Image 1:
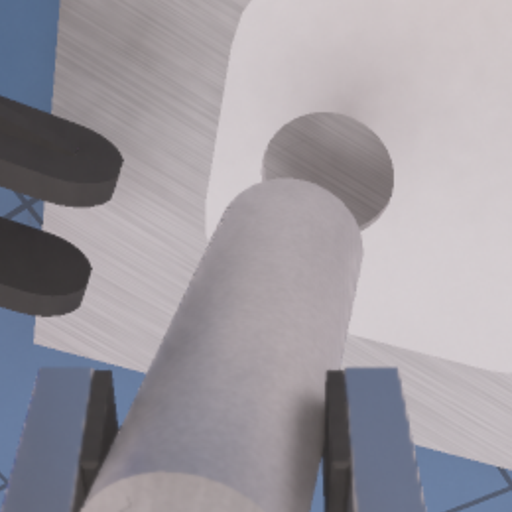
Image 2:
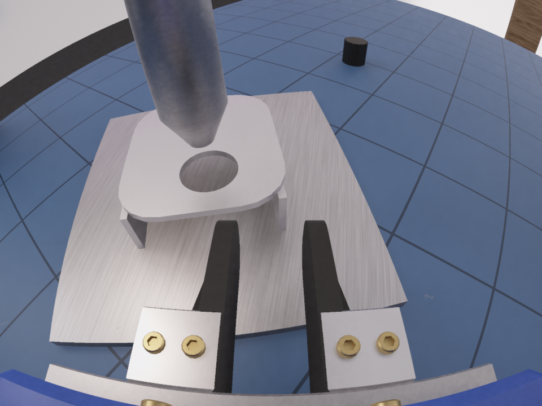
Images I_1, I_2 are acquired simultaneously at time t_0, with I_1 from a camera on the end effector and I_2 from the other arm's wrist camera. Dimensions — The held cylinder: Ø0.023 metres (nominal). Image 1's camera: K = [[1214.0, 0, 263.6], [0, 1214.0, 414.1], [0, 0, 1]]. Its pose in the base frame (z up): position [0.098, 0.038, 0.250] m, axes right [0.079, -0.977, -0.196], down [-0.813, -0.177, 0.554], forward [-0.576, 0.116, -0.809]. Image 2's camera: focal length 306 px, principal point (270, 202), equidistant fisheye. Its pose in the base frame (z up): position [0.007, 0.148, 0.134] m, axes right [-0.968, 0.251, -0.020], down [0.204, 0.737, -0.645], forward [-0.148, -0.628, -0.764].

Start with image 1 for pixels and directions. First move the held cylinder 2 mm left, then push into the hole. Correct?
Not yet. That move goes the wrong way. Tilt the held cylinder's back end 3° farther from the camera, pivoting on its tip. Shift the held cylinder 2 mm right. Then guide it straight in.
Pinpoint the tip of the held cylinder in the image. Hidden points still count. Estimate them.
(300, 214)
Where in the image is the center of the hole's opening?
(327, 177)
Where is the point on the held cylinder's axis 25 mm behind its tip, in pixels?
(278, 280)
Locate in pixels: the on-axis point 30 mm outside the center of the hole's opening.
(297, 253)
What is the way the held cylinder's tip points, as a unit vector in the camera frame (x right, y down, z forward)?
[0.15, -0.52, 0.84]
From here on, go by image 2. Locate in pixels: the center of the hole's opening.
(208, 170)
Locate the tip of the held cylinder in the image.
(201, 139)
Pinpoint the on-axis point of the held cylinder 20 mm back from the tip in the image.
(188, 89)
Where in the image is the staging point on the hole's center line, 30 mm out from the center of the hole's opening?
(194, 103)
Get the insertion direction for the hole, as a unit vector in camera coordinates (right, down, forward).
[0.02, 0.64, 0.76]
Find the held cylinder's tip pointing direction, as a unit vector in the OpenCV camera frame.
[0.07, 0.66, 0.75]
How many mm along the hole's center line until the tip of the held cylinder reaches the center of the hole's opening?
16 mm
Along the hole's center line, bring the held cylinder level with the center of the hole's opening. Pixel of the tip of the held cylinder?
(209, 173)
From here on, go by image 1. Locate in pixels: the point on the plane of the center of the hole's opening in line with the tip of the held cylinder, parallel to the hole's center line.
(316, 175)
